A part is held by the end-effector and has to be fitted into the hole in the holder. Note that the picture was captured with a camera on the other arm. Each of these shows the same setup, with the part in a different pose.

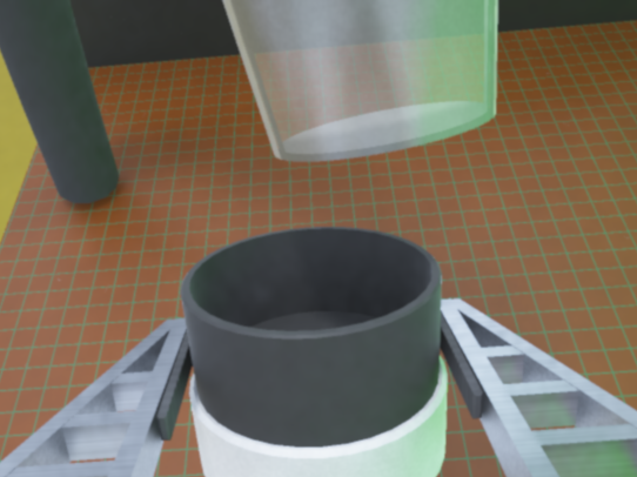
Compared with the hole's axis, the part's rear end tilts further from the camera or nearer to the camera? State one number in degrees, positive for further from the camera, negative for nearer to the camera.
3
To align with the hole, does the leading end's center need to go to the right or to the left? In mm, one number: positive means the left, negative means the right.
14
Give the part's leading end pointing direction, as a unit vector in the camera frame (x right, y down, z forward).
[0.20, 0.91, 0.36]

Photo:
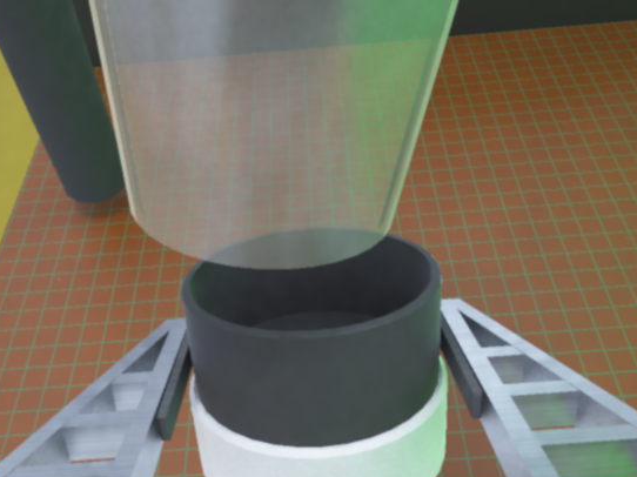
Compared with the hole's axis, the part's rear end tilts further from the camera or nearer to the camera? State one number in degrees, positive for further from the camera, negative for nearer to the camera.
-9
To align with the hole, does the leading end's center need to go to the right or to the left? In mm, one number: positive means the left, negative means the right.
-7
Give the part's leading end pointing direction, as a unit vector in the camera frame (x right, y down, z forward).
[-0.08, 0.83, 0.55]
